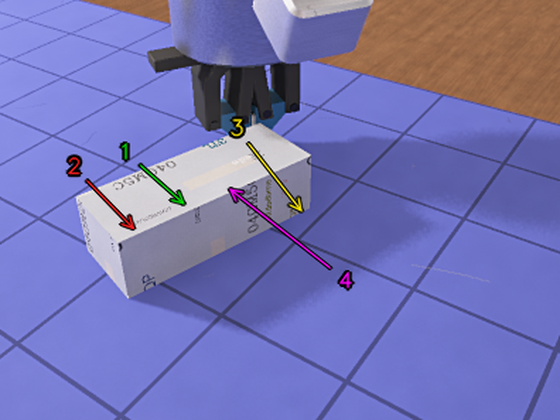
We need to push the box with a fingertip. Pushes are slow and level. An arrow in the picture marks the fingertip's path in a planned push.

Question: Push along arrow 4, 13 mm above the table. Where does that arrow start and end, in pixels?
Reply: From (330, 268) to (230, 189)

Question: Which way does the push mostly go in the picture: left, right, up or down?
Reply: left

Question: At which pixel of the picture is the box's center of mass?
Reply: (200, 202)

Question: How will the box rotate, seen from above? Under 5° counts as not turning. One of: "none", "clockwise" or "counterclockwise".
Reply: counterclockwise
